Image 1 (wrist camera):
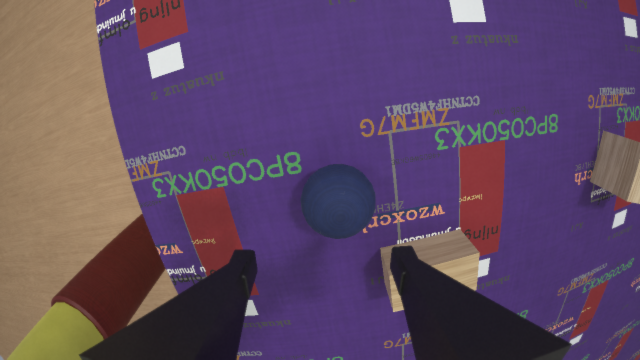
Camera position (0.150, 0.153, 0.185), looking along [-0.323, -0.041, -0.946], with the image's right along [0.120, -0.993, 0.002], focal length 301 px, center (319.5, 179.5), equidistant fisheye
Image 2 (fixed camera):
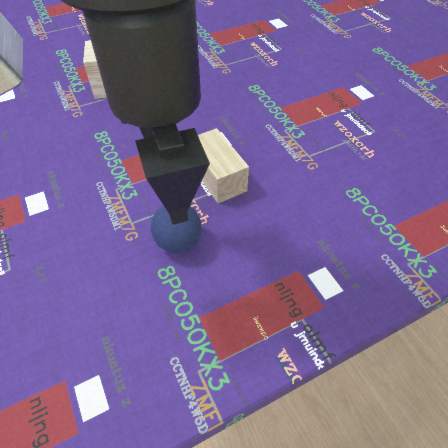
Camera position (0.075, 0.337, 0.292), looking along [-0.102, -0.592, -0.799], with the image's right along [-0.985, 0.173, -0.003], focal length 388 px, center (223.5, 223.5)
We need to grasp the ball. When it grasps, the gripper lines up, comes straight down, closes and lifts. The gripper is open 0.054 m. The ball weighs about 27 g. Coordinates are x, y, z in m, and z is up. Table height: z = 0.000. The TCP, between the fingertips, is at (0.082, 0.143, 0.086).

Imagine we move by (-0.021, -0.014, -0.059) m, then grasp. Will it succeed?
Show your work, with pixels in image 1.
Open fingertips: (297, 238) and (385, 235)
Their height above the table: 0.027 m
Way in: clear.
The fingers overlap it by 0.008 m from their tips.
They meet a corner or a slope.
That's too steep for friction to hold.
Answer: No.
